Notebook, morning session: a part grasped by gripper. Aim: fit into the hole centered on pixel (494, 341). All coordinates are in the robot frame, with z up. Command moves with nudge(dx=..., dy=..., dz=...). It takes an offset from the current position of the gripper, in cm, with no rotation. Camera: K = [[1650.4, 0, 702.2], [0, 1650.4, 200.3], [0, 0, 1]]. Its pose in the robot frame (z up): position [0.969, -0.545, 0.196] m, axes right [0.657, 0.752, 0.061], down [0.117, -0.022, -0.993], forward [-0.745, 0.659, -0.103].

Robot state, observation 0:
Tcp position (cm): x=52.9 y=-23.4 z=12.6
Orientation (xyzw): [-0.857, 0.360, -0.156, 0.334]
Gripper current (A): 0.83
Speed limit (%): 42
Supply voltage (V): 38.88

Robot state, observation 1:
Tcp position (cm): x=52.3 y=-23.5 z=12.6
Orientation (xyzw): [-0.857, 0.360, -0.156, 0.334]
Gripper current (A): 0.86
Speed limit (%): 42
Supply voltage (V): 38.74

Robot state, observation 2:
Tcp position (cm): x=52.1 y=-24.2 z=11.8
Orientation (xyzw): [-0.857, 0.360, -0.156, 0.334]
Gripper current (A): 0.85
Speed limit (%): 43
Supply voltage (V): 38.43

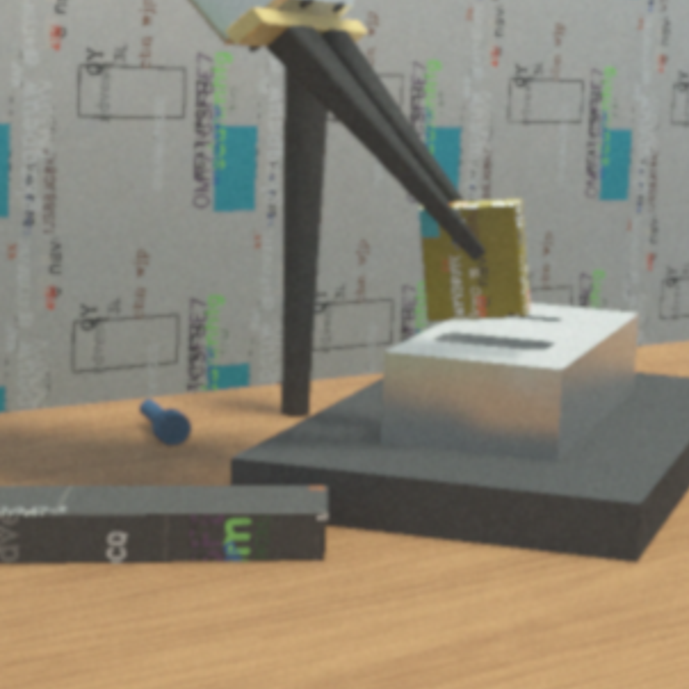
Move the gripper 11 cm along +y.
nudge(dx=0.0, dy=11.0, dz=0.0)
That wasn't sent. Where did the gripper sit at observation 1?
x=52.3 y=-23.5 z=12.6
